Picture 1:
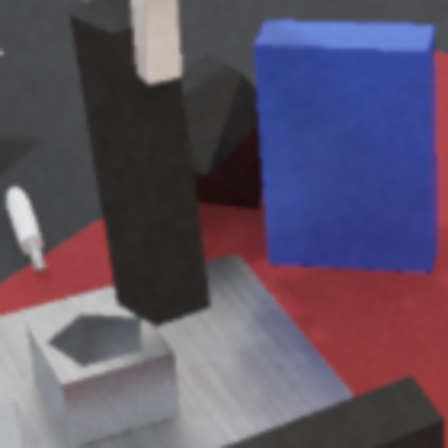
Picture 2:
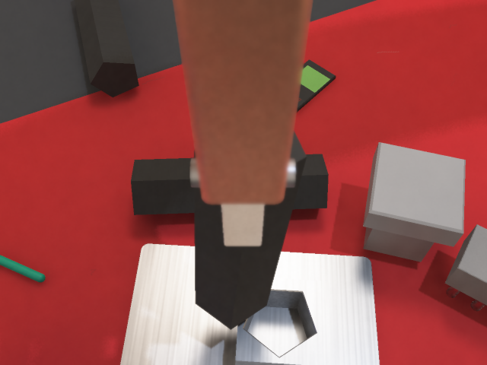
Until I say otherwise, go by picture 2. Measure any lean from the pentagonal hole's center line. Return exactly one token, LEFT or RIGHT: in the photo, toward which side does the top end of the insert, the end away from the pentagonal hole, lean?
RIGHT

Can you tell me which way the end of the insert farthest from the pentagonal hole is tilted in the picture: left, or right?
Right

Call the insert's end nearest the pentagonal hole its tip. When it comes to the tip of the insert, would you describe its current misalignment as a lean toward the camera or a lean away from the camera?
Toward

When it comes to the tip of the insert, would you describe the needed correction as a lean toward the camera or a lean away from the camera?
Away

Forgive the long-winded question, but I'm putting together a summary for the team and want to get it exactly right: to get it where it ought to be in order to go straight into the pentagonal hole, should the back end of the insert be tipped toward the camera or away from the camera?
Toward

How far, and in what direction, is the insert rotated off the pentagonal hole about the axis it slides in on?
3 degrees counterclockwise

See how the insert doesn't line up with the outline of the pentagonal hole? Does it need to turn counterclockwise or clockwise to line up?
clockwise

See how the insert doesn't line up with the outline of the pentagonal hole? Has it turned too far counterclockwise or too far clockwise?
counterclockwise

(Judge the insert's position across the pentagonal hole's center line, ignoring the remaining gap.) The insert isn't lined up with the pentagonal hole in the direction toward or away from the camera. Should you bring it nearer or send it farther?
Nearer

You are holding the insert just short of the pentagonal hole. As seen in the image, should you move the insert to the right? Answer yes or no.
Yes

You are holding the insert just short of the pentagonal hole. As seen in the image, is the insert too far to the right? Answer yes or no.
No
